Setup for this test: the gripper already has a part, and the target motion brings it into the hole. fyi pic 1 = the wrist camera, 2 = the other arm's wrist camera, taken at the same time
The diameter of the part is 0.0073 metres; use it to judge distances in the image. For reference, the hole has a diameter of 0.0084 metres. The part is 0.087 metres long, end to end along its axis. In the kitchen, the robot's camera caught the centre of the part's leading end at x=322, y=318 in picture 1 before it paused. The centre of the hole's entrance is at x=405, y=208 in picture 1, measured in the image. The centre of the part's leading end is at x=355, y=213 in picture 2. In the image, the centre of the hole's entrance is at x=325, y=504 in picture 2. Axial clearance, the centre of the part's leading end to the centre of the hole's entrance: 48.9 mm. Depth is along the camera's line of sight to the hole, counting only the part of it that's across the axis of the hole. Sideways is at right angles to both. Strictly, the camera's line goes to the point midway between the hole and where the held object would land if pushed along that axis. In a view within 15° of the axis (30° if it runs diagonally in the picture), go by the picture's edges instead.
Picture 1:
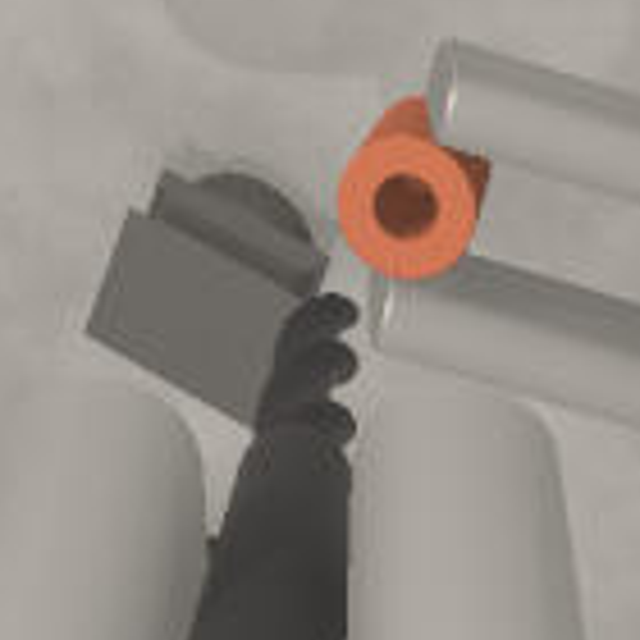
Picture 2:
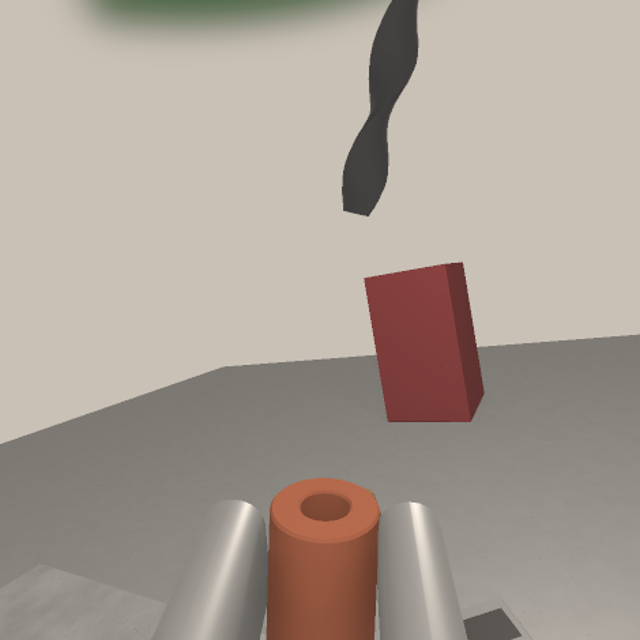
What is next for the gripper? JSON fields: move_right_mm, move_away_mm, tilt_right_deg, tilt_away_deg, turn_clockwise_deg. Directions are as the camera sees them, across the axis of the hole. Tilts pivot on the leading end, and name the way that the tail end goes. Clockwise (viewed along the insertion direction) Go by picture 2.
{"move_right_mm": -3.4, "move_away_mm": -1.9, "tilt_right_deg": -12, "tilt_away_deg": 7, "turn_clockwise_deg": 0}

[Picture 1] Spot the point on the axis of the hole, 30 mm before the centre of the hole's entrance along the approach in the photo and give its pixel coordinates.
x=366, y=290

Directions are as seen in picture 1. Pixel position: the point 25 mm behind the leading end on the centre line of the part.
x=311, y=386

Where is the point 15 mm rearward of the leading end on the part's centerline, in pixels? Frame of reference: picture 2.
x=378, y=120

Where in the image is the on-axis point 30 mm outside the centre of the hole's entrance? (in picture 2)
x=331, y=327

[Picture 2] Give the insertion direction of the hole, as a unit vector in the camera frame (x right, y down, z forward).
[-0.04, 1.00, 0.06]

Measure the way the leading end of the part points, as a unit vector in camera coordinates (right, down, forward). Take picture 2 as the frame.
[-0.23, 0.96, 0.17]

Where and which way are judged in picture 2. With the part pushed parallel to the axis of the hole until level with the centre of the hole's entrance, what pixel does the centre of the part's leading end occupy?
x=345, y=499

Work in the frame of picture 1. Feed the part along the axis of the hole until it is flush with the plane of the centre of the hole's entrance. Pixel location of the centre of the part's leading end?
x=398, y=178

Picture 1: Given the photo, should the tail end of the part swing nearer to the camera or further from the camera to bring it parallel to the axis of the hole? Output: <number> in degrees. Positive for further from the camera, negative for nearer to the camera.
+12.7

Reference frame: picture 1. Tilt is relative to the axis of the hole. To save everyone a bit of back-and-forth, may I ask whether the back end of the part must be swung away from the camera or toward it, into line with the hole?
Away
